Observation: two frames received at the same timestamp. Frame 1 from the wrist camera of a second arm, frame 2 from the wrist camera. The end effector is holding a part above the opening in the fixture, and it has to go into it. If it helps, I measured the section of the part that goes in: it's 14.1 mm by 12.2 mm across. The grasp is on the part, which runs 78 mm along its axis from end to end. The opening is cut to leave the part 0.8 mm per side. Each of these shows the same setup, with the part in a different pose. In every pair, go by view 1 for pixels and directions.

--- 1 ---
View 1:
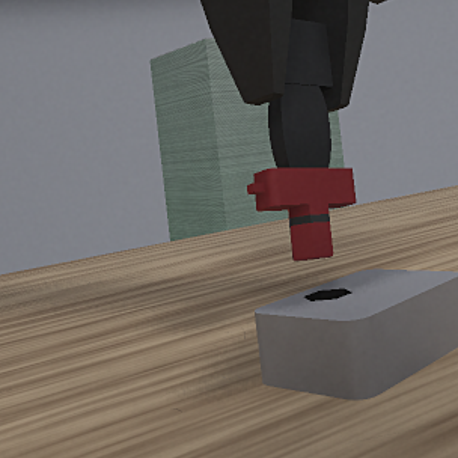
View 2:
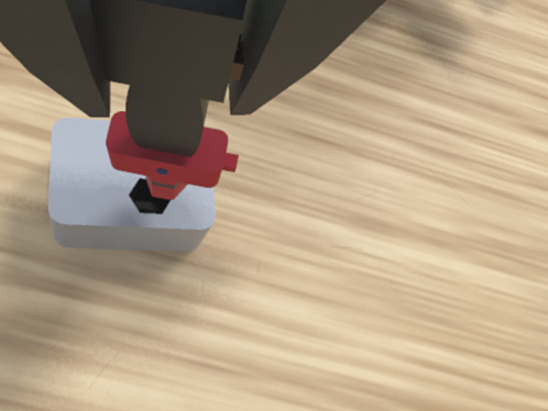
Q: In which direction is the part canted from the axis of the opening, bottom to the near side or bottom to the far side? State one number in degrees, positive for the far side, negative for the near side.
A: -12

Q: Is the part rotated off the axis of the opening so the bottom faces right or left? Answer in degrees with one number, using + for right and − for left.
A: -1

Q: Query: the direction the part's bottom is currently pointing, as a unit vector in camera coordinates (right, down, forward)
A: [0.12, 0.97, -0.22]

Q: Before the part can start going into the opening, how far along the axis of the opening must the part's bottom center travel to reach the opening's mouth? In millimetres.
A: 12 mm

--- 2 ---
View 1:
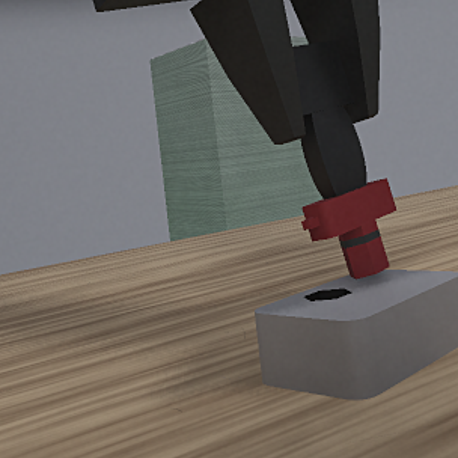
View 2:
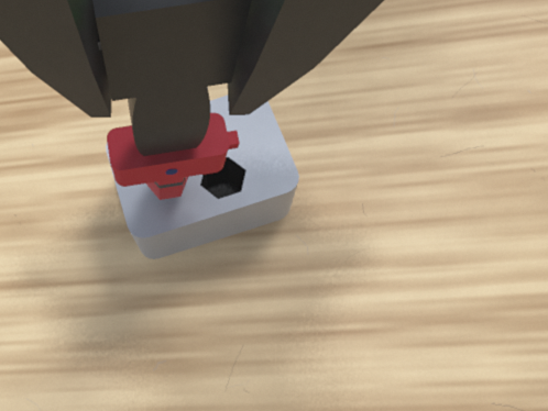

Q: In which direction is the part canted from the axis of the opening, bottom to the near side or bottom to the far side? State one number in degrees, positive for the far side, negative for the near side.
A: -1

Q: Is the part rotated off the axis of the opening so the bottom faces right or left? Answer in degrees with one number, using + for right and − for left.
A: +10

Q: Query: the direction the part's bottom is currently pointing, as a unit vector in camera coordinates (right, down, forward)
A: [0.29, 0.96, -0.02]

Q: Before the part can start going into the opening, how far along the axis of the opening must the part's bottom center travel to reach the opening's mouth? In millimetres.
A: 3 mm

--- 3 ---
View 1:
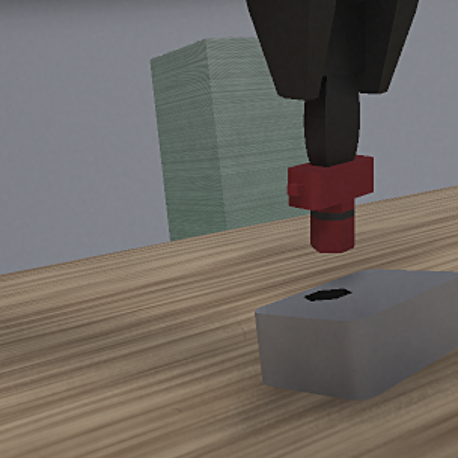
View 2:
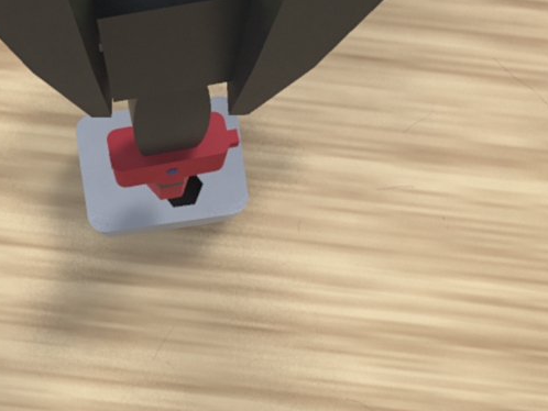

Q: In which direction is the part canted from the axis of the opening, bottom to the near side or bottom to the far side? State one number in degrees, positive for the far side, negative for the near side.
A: +9

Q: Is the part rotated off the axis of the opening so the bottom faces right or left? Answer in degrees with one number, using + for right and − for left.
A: -6

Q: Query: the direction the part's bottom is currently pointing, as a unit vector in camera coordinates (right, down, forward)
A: [-0.01, 0.99, 0.13]

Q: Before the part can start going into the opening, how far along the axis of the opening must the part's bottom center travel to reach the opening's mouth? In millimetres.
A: 14 mm
